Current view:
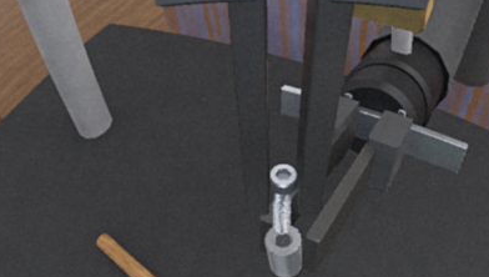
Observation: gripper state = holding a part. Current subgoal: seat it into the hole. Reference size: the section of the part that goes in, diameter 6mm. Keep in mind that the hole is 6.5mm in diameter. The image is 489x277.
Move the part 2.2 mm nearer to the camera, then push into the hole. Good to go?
No. Swing the part's back end 5° to the left and 2° further from the camera, pivoting on its tip. Then make that move, and guide it straight in.

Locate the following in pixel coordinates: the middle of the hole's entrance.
(282, 239)

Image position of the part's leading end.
(281, 227)

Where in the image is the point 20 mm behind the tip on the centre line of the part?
(282, 198)

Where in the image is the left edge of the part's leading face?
(274, 228)

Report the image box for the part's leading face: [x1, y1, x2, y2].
[274, 221, 289, 234]

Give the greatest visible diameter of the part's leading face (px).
15

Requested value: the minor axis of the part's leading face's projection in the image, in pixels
13

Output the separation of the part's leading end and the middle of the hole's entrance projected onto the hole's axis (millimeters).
4.8

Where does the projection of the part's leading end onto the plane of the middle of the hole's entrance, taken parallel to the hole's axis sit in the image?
(282, 234)

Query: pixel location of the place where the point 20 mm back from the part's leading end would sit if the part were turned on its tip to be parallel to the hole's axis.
(277, 197)
